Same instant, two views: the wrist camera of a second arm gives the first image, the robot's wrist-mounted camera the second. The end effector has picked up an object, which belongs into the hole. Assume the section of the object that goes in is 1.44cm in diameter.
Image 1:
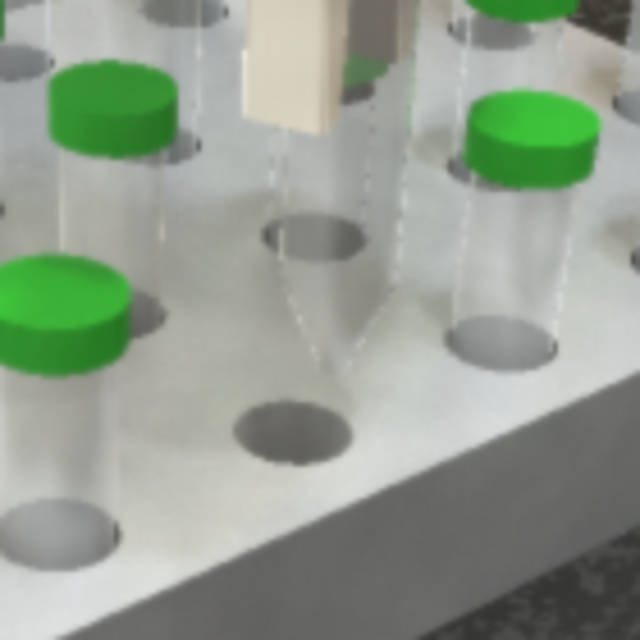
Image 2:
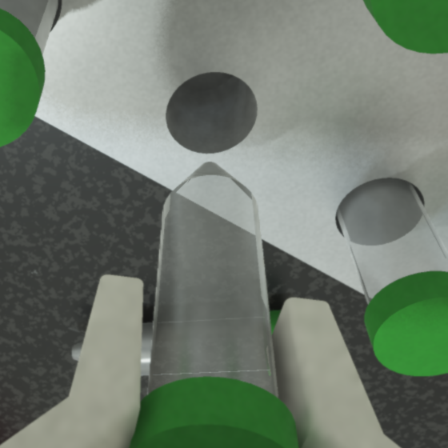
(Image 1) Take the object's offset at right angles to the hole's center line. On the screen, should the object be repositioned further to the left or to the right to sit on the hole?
It should be repositioned further to the left.
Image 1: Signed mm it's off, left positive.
-4 mm
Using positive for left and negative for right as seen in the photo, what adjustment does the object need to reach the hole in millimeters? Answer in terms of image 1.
+4 mm
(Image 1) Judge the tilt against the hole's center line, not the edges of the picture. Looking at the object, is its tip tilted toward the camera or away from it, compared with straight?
away
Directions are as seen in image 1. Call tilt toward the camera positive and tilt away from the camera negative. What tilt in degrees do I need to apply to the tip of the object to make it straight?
+3°
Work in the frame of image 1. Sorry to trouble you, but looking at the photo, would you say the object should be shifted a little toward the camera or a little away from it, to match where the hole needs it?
away
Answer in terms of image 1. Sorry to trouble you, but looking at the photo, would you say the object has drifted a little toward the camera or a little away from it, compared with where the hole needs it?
toward
